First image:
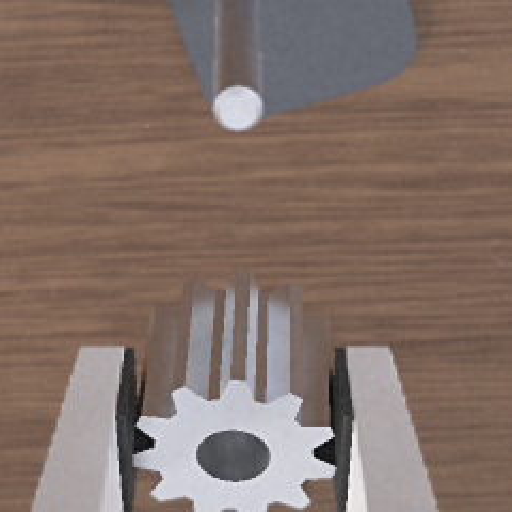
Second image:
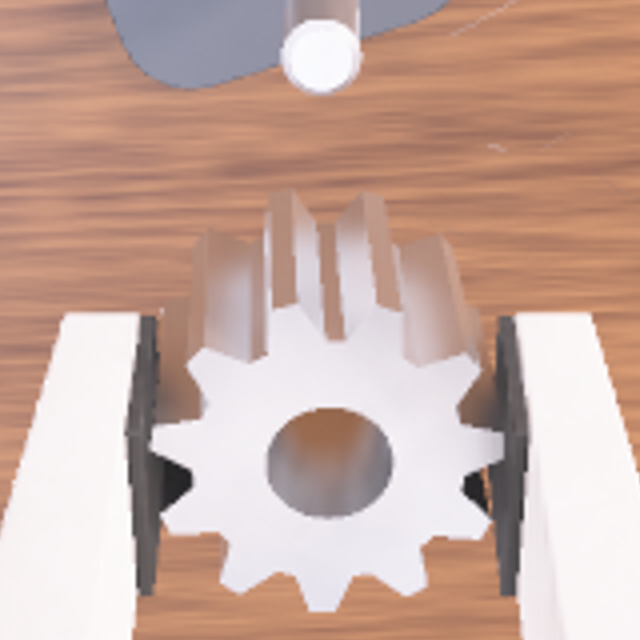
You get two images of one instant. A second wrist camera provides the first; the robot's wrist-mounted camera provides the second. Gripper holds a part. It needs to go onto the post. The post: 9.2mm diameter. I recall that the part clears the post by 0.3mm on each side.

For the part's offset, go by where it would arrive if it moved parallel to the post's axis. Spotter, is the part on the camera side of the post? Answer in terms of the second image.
No
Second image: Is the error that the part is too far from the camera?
Yes
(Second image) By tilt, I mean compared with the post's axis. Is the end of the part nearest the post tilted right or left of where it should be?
left
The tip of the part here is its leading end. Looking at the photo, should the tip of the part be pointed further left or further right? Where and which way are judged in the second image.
It should be pointed further right.
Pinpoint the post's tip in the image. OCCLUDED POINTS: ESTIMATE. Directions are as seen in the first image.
(238, 111)
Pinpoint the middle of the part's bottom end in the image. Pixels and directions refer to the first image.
(239, 345)
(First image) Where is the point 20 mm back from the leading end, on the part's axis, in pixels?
(234, 444)
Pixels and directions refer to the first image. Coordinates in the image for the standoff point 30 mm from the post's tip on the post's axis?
(238, 202)
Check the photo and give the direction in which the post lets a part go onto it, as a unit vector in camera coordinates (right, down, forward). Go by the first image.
[0.00, -0.71, 0.71]
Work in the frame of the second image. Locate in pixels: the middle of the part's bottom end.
(320, 334)
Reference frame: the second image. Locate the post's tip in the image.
(321, 60)
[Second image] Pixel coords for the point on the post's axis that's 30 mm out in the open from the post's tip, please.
(320, 155)
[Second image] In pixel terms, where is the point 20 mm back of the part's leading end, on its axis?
(328, 449)
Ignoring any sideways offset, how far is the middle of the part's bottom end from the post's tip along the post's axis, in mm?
68.4 mm
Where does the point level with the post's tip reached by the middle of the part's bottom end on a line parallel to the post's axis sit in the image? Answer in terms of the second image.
(321, 73)
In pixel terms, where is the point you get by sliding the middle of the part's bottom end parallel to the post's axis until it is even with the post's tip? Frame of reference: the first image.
(238, 104)
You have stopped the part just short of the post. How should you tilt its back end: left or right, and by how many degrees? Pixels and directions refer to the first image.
Right, 2°
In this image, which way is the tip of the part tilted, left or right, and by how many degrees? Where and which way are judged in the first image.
Right, 2 degrees
